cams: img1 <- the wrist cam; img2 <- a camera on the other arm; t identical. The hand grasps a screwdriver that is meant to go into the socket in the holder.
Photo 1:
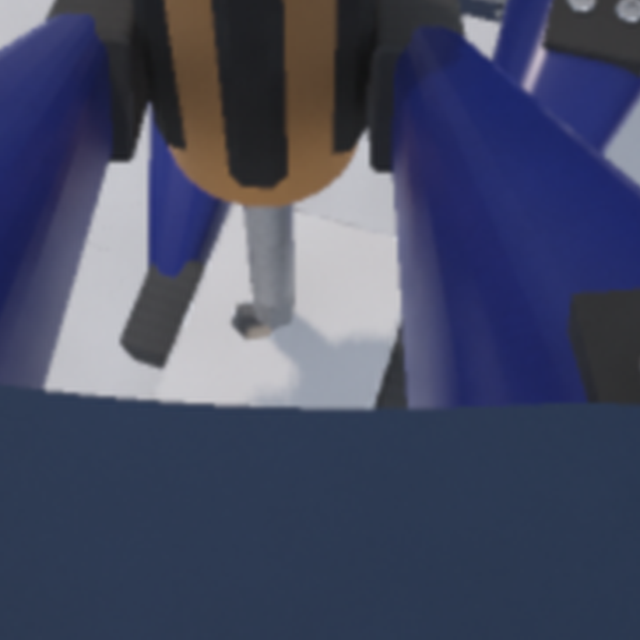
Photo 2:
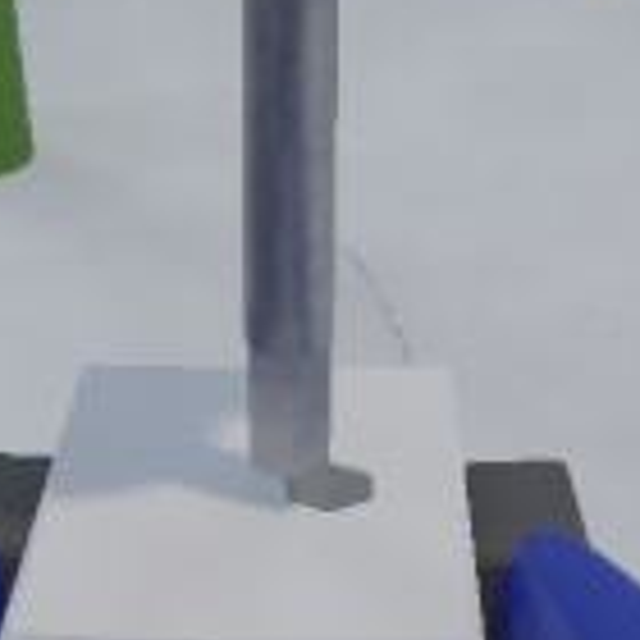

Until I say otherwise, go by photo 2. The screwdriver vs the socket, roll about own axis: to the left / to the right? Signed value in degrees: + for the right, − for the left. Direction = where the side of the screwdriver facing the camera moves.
9
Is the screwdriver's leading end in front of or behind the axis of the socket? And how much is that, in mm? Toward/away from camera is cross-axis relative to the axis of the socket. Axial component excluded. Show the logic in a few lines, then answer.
Photo 2: tip at (288, 459), socket at (329, 485)
Photo 1: tip at (274, 312), socket at (254, 319)
Let g be the gap along the axis, d the offset away from photo 2's camera, and s the offset to the right in photo 2
s ≈ -2.8 mm
In photo 2 it looks 1.9 mm out along the axis: 0.85 g + 0.52 d + 0.01 s = 1.9
In photo 1 it looks 0.8 mm out along the axis: 0.3 g - 0.87 d + 0.38 s = 0.8
Solving: g = 3.0 mm, d = -1.1 mm
Final answer: 1.1 mm in front
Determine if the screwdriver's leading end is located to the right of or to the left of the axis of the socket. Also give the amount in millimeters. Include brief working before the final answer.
Tip at (288, 459), socket at (329, 485)
Gap along the axis ≈ 2.9 mm
Pushed straight in, it lands at (289, 494)
Its miss has a component of 39.8 px to the left
Scale that way ≈ 14.35 px/mm
Offset = 39.8 / 14.35 = 2.8 mm
Final answer: 2.8 mm left
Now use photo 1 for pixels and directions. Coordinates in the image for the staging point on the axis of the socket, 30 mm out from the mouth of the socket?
(246, 251)
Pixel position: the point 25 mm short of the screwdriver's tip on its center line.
(270, 247)
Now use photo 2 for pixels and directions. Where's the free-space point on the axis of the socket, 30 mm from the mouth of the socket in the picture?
(327, 89)
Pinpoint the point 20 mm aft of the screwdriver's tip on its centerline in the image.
(289, 202)
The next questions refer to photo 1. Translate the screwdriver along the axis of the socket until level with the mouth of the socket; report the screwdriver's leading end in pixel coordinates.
(275, 317)
